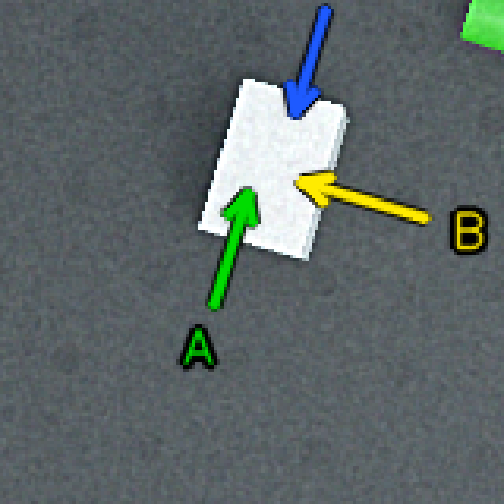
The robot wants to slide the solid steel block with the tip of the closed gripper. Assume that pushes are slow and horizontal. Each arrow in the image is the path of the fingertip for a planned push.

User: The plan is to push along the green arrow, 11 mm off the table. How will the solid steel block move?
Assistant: It slides, and turns clockwise by about 10° (seen from above).
